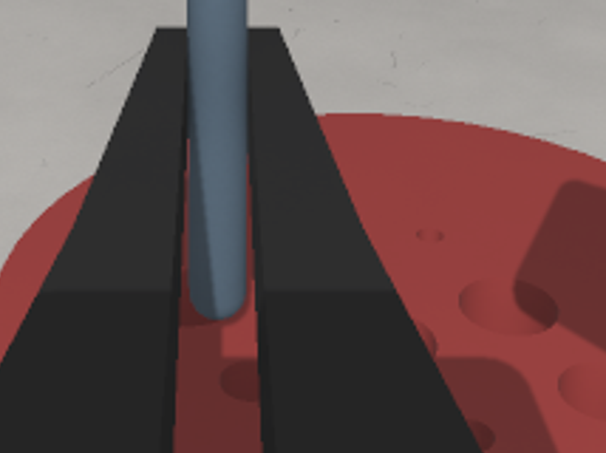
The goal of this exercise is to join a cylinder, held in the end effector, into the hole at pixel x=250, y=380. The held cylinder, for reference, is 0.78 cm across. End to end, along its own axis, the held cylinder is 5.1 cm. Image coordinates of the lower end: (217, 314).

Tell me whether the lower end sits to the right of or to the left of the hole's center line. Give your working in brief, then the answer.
Lower end at (217, 314), hole at (250, 380)
Gap along the axis ≈ 5.3 mm
Pushed straight in, it lands at (217, 348)
Its miss has a component of 33.2 px left
Scale that way ≈ 7.42 px/mm
Offset = 33.2 / 7.42 = 4.5 mm
=> Left
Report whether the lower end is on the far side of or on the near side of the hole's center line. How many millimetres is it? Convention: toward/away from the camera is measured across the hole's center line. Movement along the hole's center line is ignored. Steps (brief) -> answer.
Lower end at (217, 314), hole at (250, 380)
Gap along the axis ≈ 5.3 mm
Pushed straight in, it lands at (217, 348)
Its miss has a component of 32.2 px to the far side
Scale that way ≈ 4.73 px/mm
Offset = 32.2 / 4.73 = 6.8 mm
=> Far side, 6.8 mm
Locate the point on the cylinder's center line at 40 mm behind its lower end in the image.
(217, 41)
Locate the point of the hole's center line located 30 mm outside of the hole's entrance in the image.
(252, 174)
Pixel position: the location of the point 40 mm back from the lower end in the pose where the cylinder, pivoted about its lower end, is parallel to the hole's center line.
(217, 41)
